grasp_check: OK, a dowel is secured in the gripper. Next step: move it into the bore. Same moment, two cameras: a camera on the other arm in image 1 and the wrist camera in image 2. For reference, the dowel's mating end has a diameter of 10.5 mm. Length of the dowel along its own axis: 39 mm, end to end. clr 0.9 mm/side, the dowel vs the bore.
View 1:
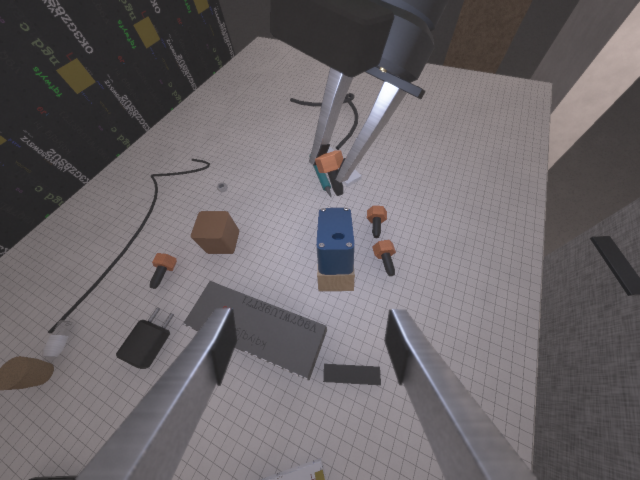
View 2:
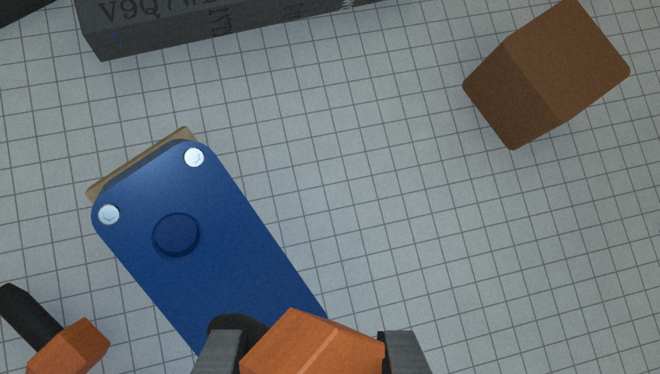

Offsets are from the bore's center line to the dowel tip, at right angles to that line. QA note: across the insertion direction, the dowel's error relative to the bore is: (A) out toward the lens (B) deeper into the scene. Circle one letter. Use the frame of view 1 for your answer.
B
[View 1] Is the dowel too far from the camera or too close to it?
Too far from the camera, by 14.1 mm.
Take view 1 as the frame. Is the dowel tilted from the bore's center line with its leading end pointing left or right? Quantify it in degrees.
Right, 17 degrees
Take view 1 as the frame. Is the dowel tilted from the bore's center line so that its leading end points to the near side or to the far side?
Near side
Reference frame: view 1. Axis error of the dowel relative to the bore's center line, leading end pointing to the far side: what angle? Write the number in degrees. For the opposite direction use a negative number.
-12
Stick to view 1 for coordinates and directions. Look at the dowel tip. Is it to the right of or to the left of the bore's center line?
Right
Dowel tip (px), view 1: (340, 194)
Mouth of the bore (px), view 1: (338, 235)
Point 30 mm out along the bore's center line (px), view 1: (337, 211)
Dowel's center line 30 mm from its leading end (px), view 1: (330, 164)
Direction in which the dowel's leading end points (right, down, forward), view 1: [0.32, 0.85, 0.41]
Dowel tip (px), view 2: (221, 329)
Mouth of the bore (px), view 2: (177, 236)
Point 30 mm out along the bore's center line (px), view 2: (188, 262)
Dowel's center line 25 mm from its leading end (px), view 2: (288, 370)
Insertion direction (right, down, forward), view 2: [-0.35, -0.10, 0.93]
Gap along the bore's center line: 40.0 mm
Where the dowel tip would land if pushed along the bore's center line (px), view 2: (199, 280)
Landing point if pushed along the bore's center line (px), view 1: (340, 227)
